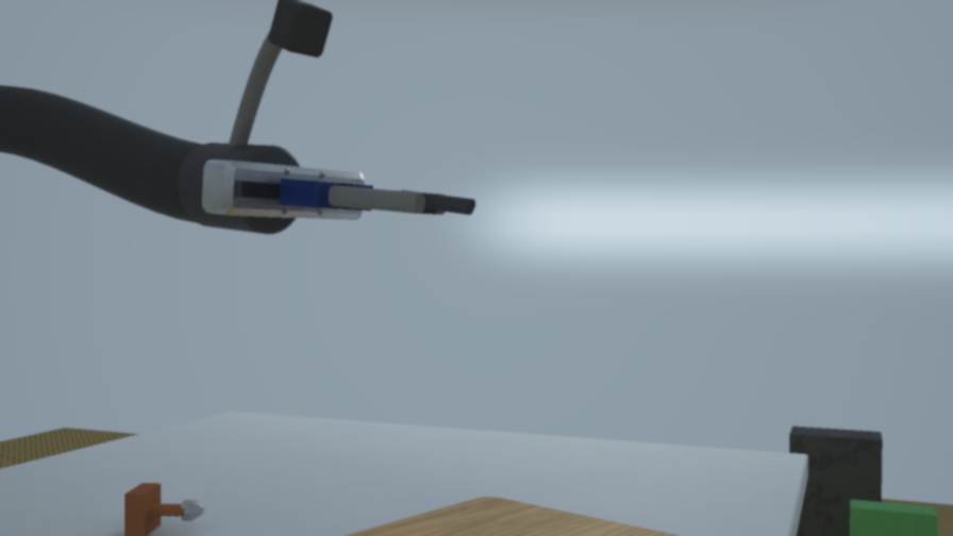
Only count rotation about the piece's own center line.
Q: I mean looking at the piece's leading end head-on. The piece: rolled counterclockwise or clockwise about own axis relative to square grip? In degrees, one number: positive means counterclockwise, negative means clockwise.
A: -29
